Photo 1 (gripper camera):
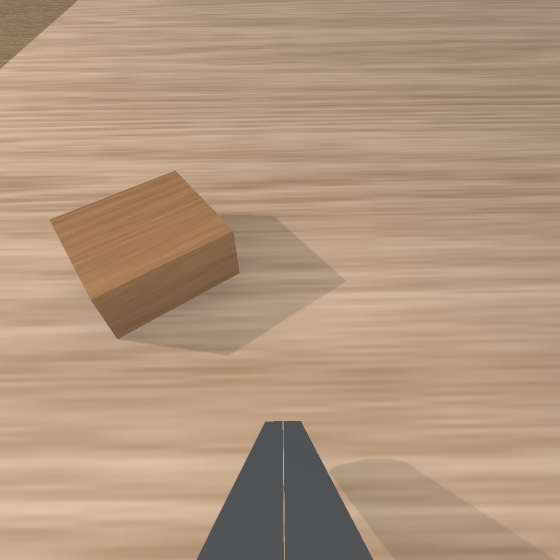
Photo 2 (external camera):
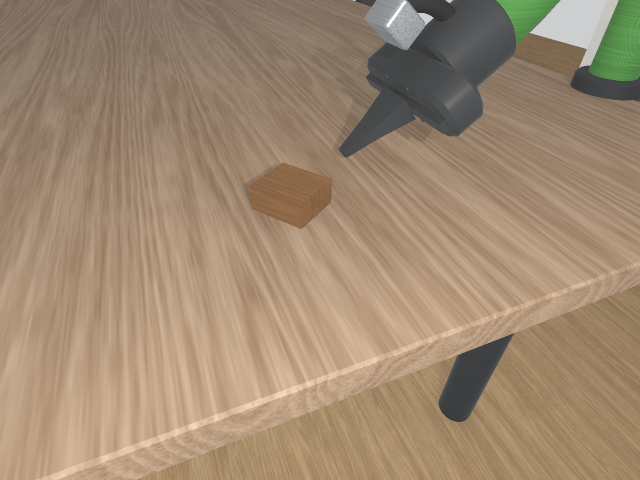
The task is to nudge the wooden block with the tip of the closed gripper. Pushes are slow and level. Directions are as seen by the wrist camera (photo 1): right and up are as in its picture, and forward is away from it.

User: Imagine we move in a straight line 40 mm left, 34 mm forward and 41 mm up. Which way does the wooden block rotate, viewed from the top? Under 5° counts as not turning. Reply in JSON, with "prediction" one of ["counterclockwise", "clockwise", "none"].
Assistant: {"prediction": "none"}

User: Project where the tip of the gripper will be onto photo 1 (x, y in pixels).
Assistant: (163, 268)

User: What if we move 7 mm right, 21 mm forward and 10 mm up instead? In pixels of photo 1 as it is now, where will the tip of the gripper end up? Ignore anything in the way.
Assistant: (305, 371)
